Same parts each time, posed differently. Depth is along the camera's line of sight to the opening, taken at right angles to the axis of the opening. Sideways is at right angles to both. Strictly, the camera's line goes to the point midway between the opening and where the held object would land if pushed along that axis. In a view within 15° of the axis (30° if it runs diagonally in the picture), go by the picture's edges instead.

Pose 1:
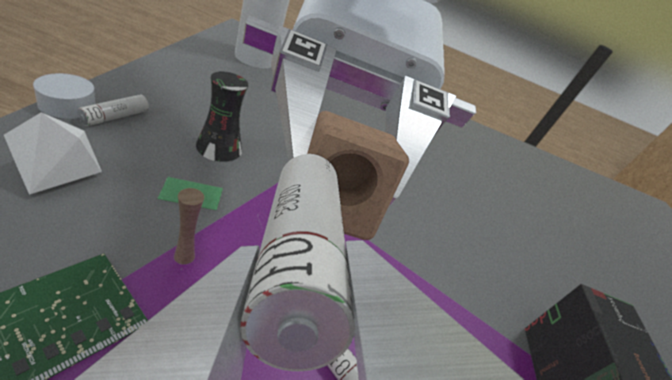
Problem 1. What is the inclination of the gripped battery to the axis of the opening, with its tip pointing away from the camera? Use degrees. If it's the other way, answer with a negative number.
0
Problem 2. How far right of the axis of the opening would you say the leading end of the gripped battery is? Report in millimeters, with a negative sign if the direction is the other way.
-13.4
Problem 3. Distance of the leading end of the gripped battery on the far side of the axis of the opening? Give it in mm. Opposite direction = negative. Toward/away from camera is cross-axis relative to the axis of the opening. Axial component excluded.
-2.3
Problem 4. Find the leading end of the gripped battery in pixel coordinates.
(308, 180)

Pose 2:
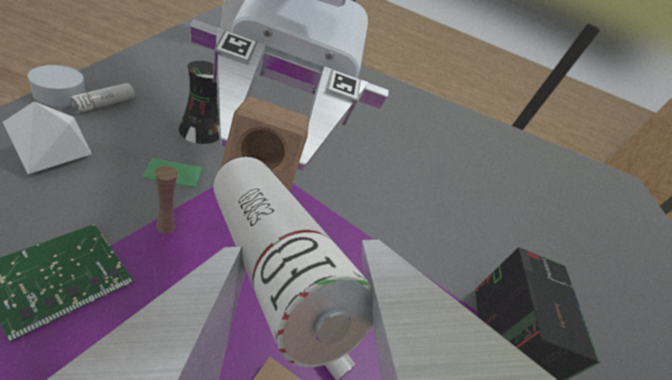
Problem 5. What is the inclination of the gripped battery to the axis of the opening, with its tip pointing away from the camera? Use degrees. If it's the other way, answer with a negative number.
+12
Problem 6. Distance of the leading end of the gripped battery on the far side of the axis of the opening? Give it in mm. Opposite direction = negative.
-5.6
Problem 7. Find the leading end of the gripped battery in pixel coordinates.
(244, 185)

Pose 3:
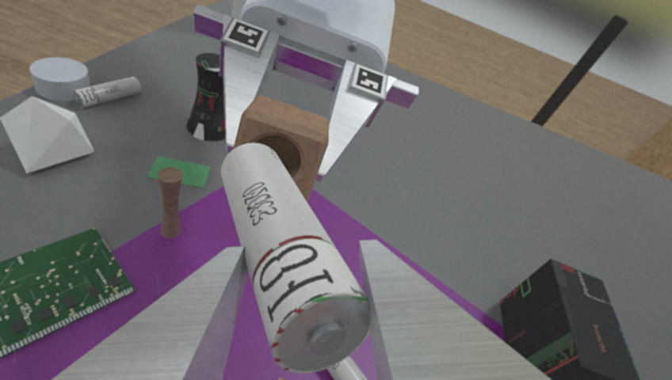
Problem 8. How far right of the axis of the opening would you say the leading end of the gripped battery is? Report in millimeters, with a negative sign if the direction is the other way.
-5.8
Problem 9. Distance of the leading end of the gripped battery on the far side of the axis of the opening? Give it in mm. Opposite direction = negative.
-3.2
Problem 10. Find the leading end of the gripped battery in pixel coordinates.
(251, 170)

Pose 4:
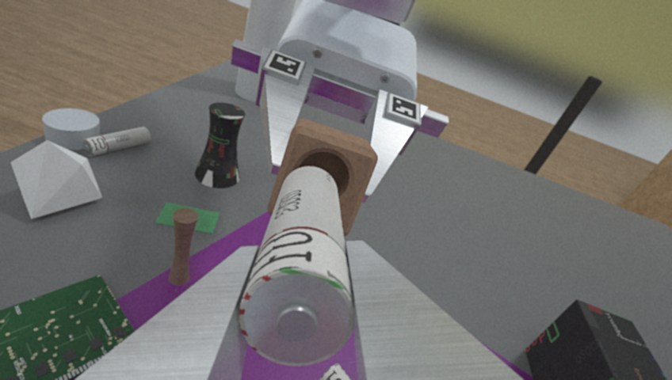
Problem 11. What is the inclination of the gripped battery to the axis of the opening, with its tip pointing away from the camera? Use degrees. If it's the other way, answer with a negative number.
0
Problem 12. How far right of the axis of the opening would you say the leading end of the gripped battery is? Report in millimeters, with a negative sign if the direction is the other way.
-4.4
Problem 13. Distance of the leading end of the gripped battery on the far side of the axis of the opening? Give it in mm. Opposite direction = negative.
+1.9
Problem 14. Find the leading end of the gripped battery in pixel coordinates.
(309, 193)

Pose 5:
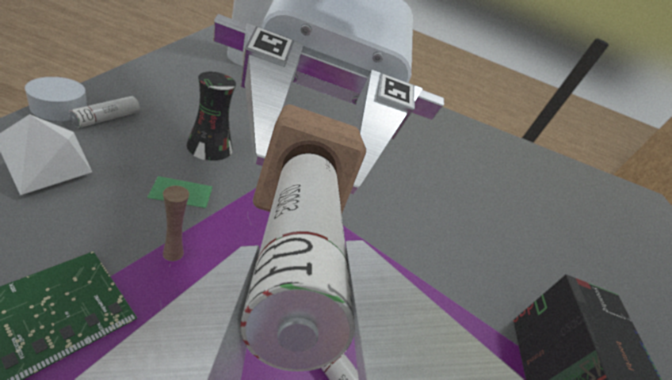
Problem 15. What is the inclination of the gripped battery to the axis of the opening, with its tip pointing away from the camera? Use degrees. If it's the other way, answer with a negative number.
0
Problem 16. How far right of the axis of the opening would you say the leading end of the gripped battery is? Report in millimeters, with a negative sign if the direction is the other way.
0.0
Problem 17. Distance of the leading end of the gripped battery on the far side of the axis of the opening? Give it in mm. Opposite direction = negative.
0.0
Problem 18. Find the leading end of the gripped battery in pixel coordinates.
(308, 180)

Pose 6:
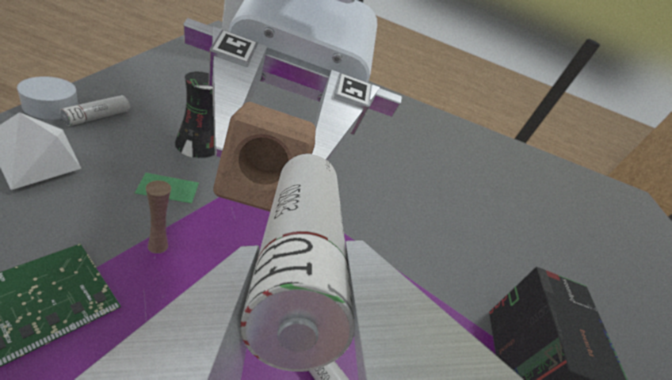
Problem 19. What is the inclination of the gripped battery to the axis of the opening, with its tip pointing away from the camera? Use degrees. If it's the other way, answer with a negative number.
0
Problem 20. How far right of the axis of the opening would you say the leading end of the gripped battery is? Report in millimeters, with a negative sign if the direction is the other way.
+16.7
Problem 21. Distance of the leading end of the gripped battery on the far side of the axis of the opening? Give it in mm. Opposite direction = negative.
-6.1
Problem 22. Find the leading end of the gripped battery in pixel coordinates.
(308, 180)

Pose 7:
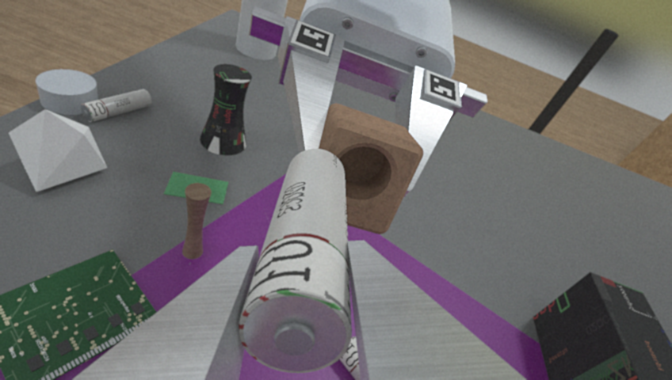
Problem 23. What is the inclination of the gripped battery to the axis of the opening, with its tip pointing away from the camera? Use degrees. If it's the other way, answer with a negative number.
-1
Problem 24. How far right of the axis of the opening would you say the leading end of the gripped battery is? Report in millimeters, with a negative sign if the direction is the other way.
-15.0
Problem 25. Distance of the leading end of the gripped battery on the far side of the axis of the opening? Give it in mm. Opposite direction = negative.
-2.8
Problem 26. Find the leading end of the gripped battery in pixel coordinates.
(316, 175)

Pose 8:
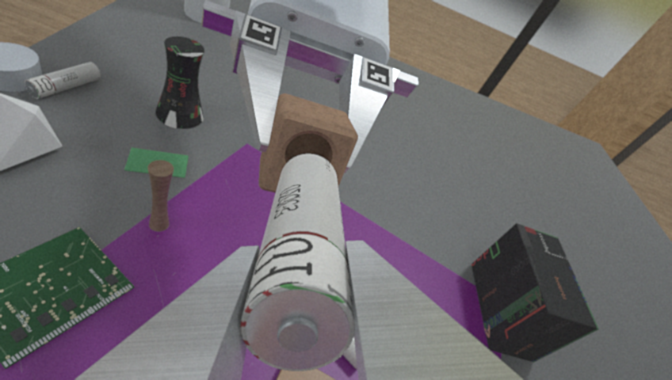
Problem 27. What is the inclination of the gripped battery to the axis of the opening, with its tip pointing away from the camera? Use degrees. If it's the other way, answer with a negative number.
+8
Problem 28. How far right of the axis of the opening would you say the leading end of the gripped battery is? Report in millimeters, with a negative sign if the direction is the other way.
-1.7
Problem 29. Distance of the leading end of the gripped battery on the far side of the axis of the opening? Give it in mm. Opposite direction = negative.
-4.7
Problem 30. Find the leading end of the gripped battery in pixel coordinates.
(308, 180)
